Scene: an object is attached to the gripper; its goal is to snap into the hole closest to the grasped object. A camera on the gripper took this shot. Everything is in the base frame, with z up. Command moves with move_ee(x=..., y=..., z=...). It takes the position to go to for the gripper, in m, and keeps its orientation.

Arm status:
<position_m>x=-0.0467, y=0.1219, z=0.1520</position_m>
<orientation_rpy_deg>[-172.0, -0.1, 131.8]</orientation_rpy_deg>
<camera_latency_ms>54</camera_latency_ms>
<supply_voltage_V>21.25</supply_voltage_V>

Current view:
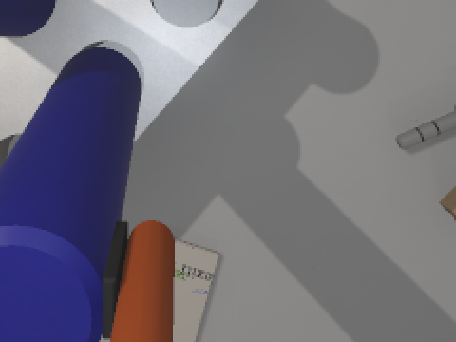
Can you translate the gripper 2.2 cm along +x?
move_ee(x=-0.0247, y=0.1219, z=0.1520)
